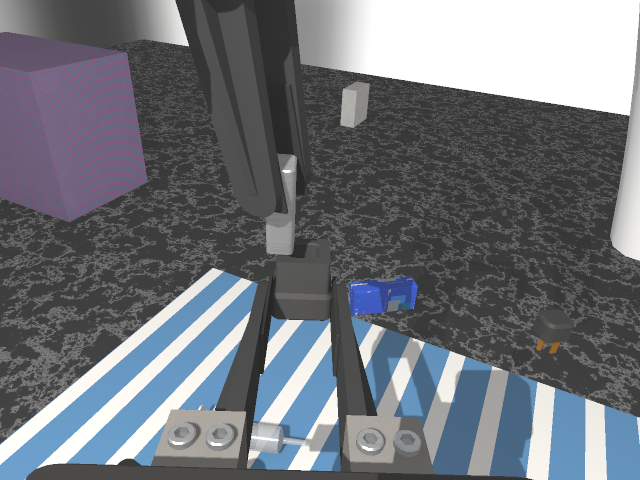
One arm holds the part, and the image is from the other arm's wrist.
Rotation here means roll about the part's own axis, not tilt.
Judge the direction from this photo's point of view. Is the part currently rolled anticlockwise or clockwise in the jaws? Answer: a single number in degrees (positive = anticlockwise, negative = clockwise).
+27.8
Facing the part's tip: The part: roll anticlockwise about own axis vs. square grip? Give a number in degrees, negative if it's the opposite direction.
-27.8
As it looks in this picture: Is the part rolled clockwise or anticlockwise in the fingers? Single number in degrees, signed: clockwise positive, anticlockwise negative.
-27.8
